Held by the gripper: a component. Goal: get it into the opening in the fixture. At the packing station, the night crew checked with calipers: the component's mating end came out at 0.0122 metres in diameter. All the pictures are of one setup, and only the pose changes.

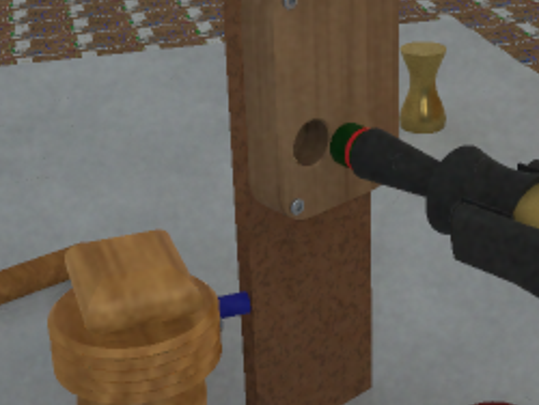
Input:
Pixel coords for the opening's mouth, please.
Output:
(312,143)

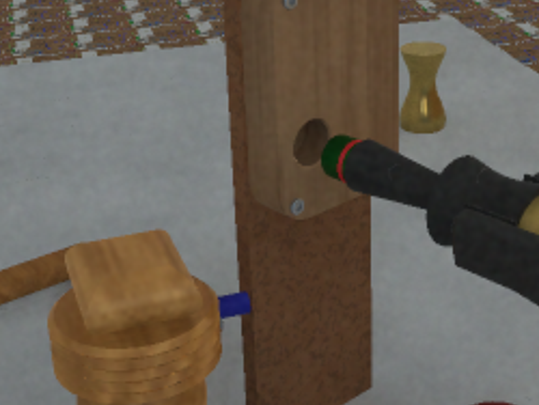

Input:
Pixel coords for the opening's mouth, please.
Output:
(312,143)

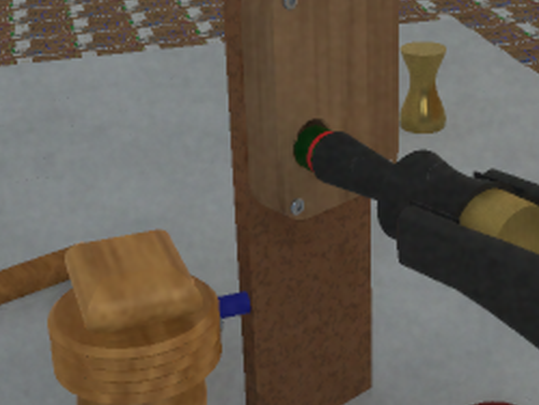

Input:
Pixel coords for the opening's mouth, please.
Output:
(312,143)

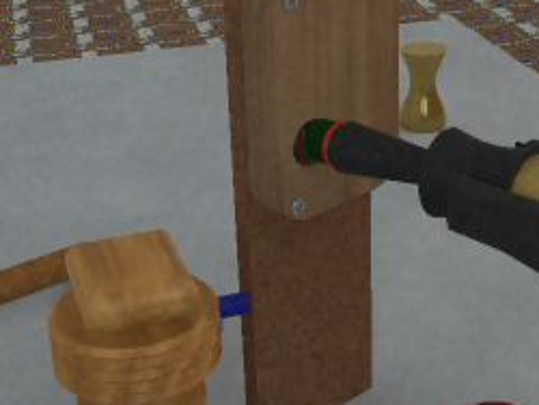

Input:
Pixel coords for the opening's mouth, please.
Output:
(312,143)
